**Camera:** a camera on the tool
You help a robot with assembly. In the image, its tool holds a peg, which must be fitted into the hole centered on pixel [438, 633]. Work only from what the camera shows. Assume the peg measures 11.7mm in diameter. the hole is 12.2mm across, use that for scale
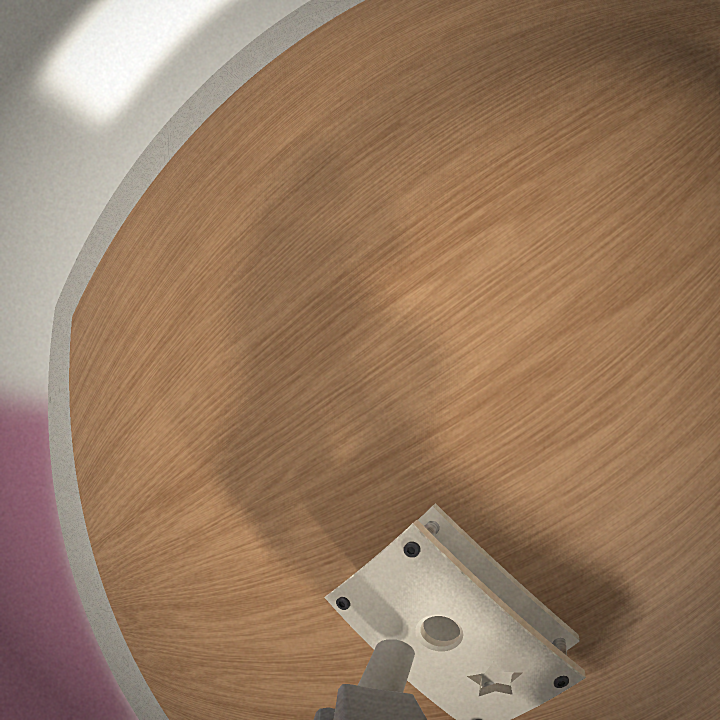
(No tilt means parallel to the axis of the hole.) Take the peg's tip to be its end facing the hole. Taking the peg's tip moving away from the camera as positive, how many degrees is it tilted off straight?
-6.8°
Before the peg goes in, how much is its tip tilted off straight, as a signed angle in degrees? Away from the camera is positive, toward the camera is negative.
-6.8°
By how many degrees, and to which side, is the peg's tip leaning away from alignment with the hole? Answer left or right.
10.9 degrees, left
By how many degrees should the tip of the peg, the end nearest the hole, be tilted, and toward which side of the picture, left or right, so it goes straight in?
10.9° to the right
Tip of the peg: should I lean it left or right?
Right.
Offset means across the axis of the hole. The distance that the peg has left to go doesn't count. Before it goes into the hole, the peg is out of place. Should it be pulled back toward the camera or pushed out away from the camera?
Pulled back
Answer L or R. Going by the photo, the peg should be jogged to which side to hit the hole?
R
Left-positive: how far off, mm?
8.7 mm
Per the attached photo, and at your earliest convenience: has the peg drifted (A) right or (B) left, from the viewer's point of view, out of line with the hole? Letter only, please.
B
